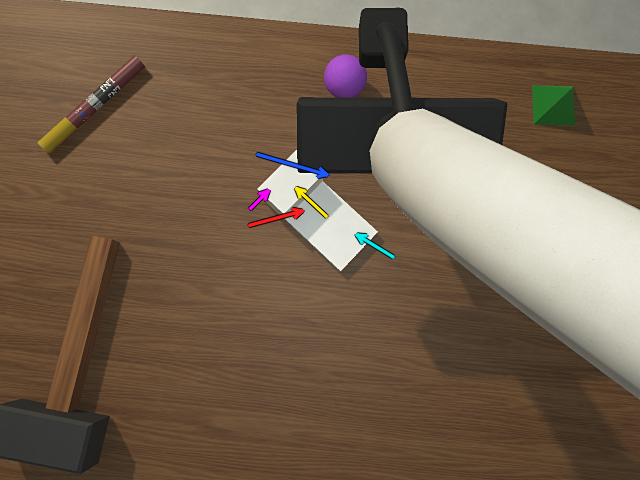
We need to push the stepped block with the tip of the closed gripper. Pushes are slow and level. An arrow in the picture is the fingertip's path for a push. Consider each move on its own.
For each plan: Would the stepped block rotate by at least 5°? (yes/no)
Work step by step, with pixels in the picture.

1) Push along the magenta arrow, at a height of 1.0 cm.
Center of mass: (306, 201)
Path: (250, 208) to (268, 190)
Looking along the push, its line passes 3.7 cm left of the center of mass.
Pushing on the left turns it clockwise.
Answer: yes

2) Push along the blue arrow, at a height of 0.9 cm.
Center of mass: (306, 201)
Path: (257, 154) to (327, 174)
Looking along the push, its line passes 3.5 cm left of the center of mass.
Pushing on the left turns it clockwise.
Answer: yes
